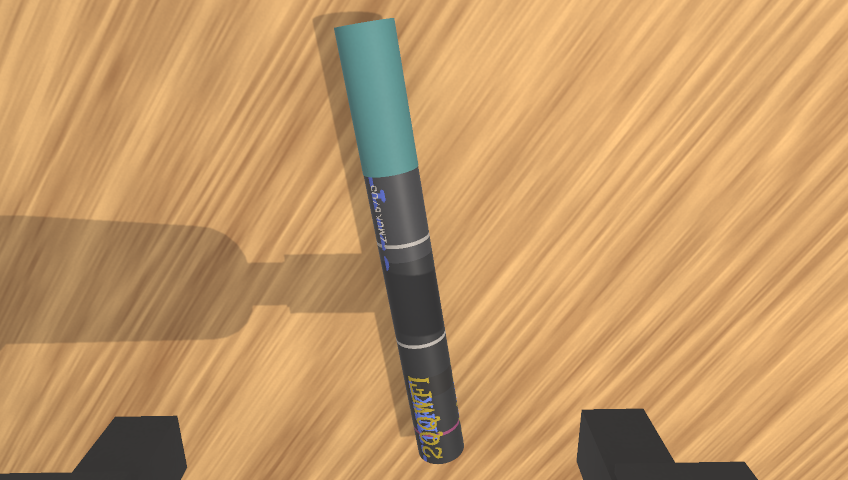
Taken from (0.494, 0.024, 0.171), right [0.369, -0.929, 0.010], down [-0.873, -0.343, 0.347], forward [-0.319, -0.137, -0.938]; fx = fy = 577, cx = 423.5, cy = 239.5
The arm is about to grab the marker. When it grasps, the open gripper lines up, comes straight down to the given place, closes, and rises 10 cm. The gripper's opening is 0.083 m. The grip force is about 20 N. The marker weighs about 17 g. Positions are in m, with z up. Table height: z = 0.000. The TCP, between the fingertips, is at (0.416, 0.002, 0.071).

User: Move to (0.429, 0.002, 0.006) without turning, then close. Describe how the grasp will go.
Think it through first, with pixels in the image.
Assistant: Open fingertips: (273, 263) and (540, 259)
Their height above the table: 0.006 m
Way in: clear.
The fingers overlap it by 0.010 m from their tips.
Width at the pads: 0.017 m
Once gripped, the pads press on it head-on.
Weight: about 17 g
Center of mass: (407, 263), 0.000 m horizontally from the middle of where it's gripped
The pads can hold that.
Answer: It's held firmly, and lifts cleanly.
